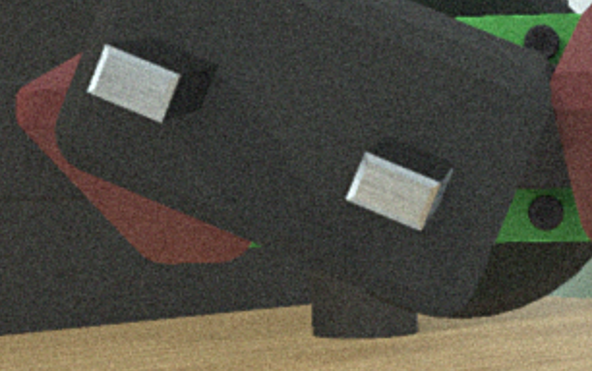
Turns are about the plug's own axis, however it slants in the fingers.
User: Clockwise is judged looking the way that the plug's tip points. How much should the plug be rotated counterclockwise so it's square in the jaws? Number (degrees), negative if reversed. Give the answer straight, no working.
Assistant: -24
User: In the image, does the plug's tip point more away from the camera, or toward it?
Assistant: Toward
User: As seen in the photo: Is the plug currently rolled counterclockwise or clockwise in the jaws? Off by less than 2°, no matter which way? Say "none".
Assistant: Clockwise
